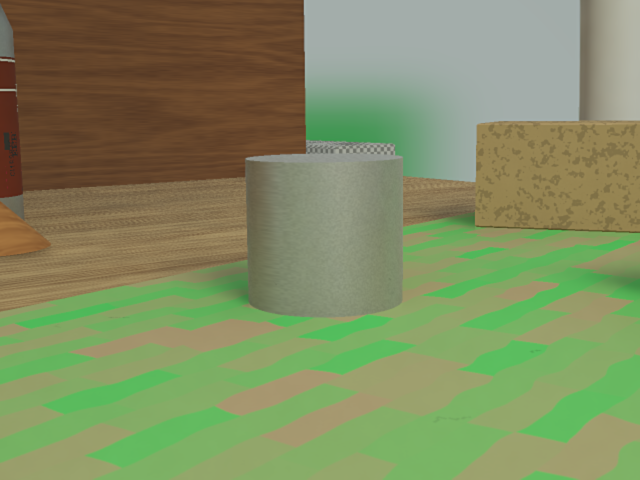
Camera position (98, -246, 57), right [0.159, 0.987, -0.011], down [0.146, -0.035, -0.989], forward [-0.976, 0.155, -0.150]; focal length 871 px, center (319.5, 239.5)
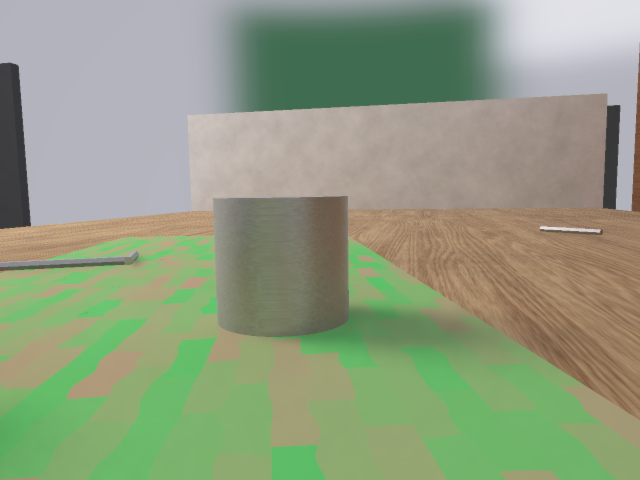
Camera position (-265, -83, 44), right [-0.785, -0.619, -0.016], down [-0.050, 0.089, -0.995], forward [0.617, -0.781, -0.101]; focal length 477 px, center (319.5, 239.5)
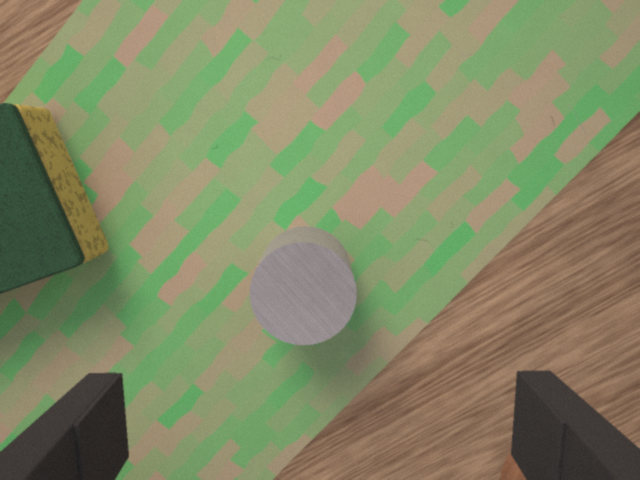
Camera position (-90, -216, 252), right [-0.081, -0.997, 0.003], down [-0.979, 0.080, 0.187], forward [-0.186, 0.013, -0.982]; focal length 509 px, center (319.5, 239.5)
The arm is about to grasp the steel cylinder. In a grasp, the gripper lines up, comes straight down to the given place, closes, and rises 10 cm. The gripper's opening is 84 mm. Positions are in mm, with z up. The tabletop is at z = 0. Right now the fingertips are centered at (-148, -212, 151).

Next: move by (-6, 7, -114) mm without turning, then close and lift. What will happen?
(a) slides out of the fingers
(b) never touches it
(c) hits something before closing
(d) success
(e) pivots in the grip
d

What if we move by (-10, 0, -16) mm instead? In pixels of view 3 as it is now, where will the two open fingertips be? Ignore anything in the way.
(155, 416) and (489, 415)

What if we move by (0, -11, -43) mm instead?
(214, 336) and (495, 335)

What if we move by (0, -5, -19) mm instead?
(173, 374) and (505, 372)

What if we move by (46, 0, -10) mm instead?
(112, 201) and (493, 199)
